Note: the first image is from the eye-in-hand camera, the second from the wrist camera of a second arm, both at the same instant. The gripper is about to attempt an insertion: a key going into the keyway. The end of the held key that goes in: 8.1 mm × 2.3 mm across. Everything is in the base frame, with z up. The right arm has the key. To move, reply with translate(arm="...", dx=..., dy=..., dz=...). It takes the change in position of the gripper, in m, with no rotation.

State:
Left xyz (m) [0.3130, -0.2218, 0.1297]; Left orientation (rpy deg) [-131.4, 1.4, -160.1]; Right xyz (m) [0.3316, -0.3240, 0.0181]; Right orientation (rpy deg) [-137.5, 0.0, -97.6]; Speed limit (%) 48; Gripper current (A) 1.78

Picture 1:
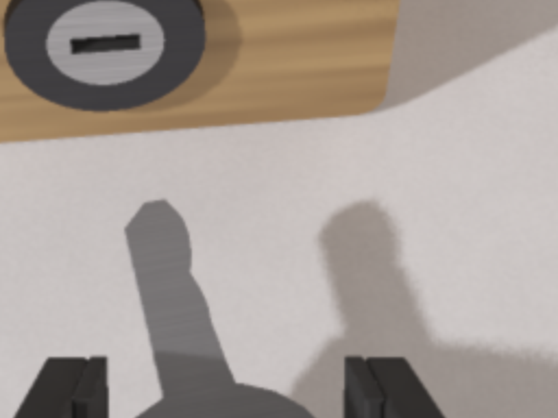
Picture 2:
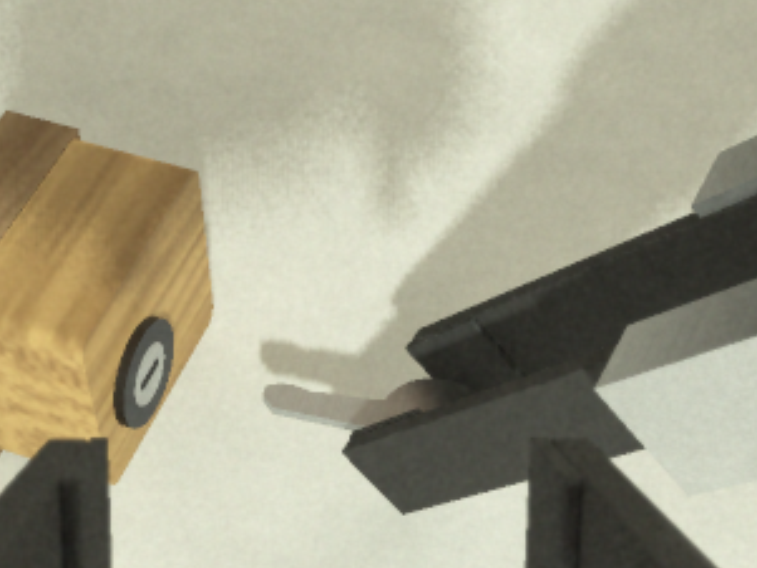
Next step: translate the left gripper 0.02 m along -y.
translate(arm="left", dx=0.0000, dy=-0.0200, dz=0.0000)
